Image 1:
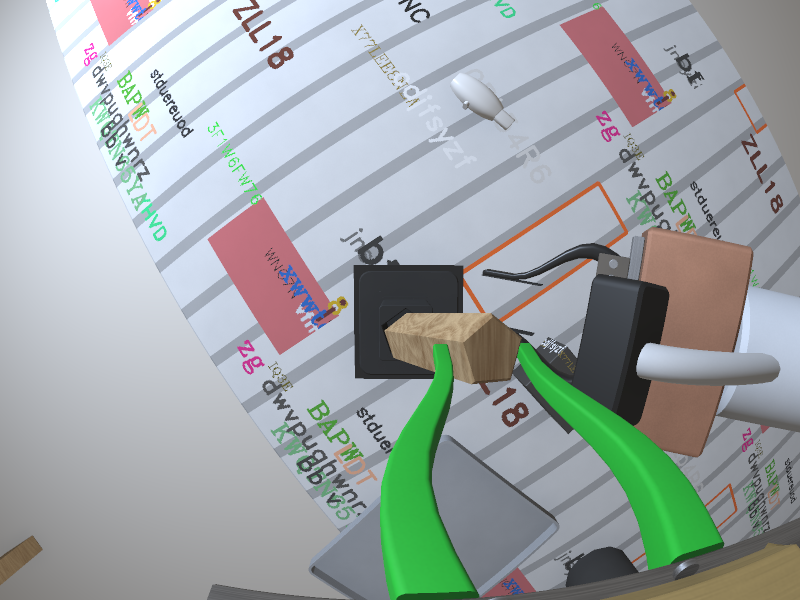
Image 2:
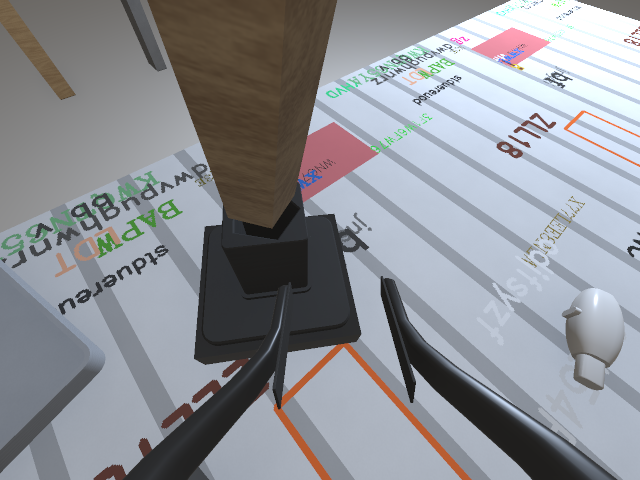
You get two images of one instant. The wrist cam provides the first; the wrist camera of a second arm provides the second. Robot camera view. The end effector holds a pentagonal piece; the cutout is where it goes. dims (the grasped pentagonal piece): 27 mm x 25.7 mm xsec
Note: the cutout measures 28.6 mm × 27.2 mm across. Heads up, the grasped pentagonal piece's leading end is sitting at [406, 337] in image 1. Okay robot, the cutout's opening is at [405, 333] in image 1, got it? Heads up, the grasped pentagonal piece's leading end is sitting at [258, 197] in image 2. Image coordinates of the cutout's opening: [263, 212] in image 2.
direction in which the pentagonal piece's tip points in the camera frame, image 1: [-0.29, 0.03, 0.96]
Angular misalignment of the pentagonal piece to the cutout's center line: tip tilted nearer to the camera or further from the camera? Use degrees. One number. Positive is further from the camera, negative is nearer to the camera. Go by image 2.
17.7
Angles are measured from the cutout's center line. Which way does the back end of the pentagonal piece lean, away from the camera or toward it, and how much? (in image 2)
Toward the camera, 17.7 degrees.
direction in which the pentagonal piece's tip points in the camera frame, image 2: [-0.18, 0.28, 0.94]
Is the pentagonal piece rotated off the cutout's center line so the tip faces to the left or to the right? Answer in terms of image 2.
left
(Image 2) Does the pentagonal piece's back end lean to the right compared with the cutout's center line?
yes
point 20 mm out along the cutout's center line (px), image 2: [256, 177]
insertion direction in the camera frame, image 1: [0.00, -0.07, 1.00]
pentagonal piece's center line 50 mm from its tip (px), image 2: [251, 104]
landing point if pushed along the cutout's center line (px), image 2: [261, 212]
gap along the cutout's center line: 9.4 mm
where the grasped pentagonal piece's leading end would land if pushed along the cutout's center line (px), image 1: [406, 334]
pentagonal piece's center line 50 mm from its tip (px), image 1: [438, 342]
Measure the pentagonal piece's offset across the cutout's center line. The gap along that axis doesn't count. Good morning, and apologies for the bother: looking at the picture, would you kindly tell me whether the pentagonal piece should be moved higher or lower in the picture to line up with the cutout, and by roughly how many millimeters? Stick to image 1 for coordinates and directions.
Higher, by 0.9 mm
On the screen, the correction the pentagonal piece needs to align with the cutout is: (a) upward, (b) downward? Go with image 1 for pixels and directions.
(a) upward
